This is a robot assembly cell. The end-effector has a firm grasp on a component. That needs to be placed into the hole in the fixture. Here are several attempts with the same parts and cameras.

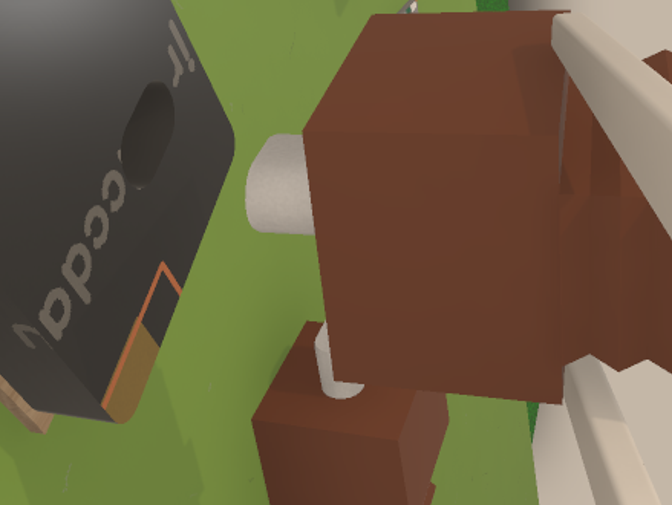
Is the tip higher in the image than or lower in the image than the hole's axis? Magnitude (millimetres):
9 mm lower
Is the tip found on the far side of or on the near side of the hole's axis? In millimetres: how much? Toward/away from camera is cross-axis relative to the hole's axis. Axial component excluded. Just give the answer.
8 mm to the near side
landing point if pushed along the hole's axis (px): [126, 177]
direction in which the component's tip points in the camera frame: [-0.94, -0.01, 0.34]

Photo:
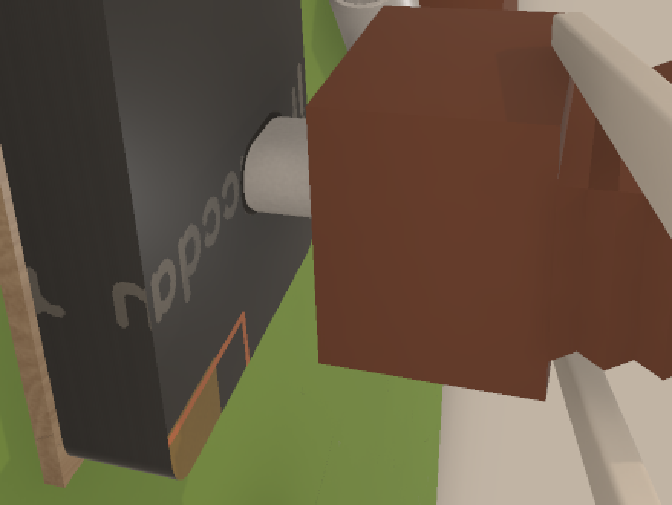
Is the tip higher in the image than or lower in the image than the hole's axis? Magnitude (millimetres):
0 mm
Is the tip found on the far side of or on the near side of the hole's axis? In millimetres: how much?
0 mm
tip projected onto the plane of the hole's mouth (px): [263, 162]
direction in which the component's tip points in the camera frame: [-0.94, -0.07, 0.34]

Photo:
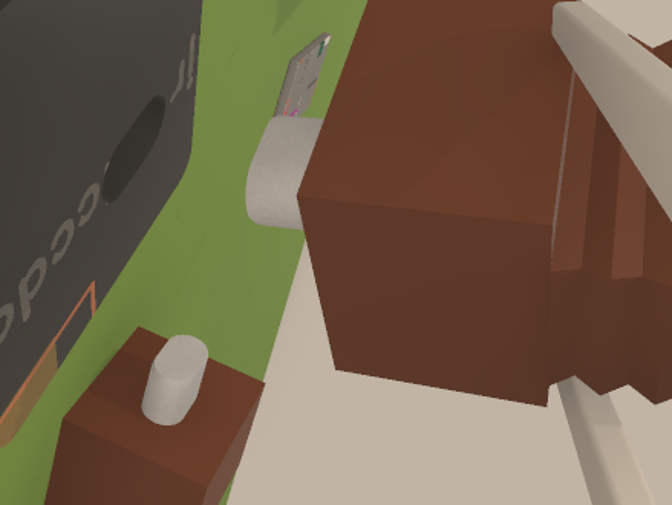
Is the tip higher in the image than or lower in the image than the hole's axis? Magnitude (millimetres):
6 mm higher
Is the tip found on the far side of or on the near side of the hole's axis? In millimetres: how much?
5 mm to the far side
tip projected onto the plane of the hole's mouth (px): [153, 123]
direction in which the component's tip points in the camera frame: [-0.94, -0.08, 0.34]

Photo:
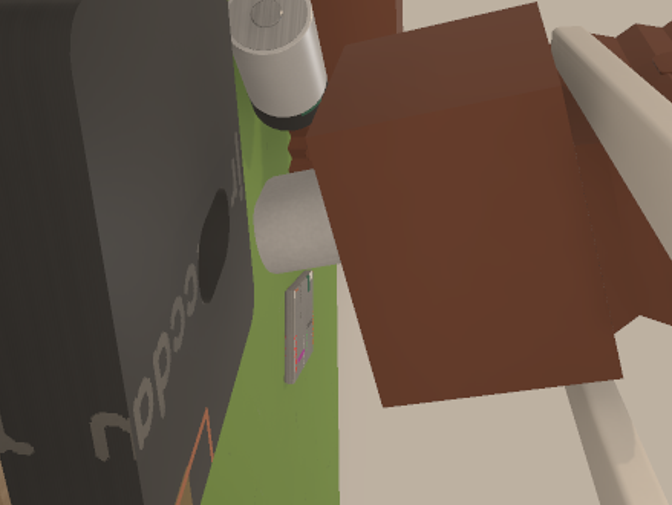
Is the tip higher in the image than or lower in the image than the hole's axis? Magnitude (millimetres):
4 mm higher
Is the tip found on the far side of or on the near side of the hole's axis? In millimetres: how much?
6 mm to the far side
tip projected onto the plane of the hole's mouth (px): [223, 223]
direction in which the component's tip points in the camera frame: [-0.94, 0.21, 0.28]

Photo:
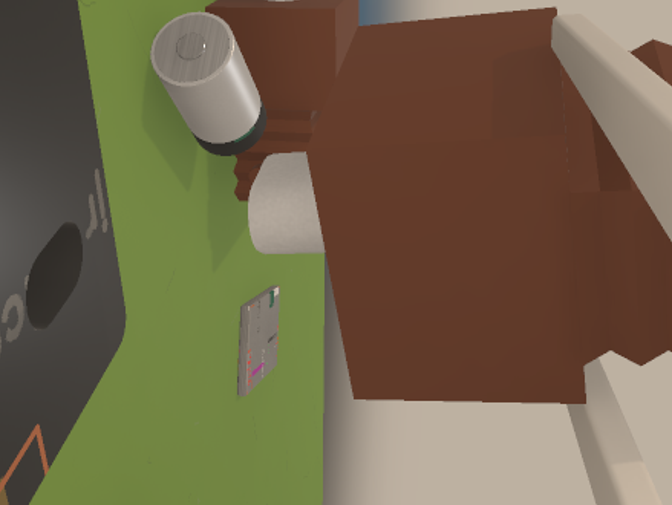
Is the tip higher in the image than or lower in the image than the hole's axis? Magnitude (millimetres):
16 mm higher
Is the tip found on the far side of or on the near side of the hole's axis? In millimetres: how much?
0 mm
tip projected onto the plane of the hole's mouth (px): [65, 189]
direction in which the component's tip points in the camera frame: [-0.95, 0.07, 0.30]

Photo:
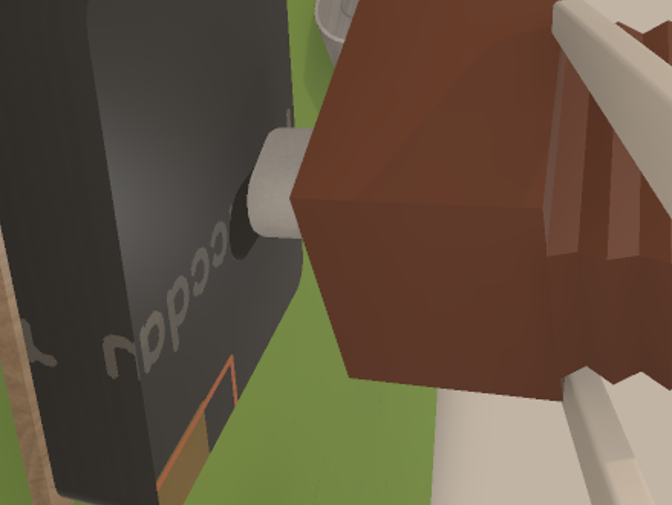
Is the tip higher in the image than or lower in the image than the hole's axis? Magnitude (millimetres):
5 mm higher
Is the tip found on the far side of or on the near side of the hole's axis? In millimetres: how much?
3 mm to the near side
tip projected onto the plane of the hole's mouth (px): [250, 178]
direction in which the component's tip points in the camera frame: [-0.92, 0.00, 0.38]

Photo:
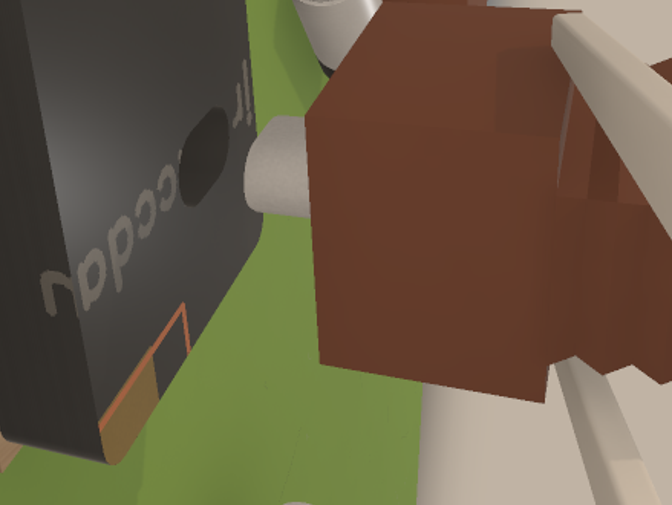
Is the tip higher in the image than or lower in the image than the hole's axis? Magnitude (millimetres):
0 mm
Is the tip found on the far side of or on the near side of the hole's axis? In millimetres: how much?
0 mm
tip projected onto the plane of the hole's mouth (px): [205, 155]
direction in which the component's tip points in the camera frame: [-0.94, -0.08, 0.34]

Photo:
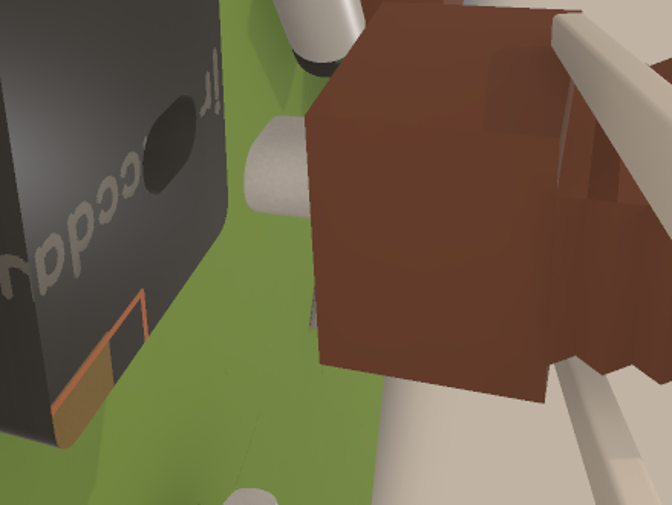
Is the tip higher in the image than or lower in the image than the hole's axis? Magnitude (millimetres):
1 mm lower
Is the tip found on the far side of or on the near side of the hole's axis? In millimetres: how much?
2 mm to the far side
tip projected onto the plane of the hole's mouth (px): [174, 147]
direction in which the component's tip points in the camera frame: [-0.94, -0.08, 0.34]
